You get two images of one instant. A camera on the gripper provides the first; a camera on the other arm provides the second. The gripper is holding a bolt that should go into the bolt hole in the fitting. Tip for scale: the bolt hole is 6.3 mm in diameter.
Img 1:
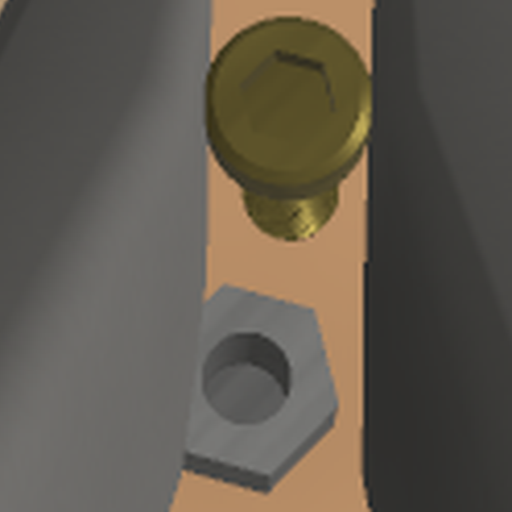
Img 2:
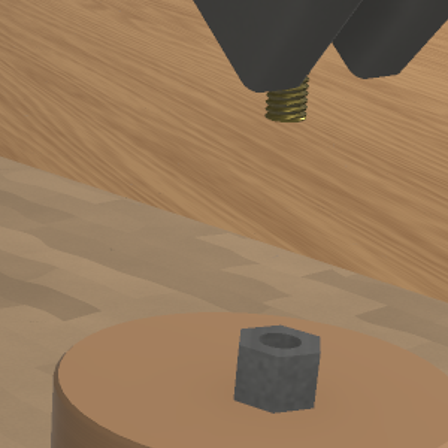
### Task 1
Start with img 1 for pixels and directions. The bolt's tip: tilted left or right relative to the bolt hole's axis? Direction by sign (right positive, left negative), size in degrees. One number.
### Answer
2
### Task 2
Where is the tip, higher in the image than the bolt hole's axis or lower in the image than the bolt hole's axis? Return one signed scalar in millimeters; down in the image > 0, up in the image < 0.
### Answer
-6
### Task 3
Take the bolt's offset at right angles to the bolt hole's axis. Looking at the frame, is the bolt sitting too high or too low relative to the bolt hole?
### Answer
Too high
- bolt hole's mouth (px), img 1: (246, 378)
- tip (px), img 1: (290, 193)
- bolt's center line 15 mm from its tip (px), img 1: (288, 129)
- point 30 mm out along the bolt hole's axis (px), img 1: (256, 289)
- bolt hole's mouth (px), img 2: (280, 340)
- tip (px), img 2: (285, 118)
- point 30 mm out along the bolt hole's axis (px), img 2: (302, 134)
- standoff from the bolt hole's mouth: 31 mm
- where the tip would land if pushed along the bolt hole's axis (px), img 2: (263, 326)
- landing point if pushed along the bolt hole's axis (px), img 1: (275, 297)
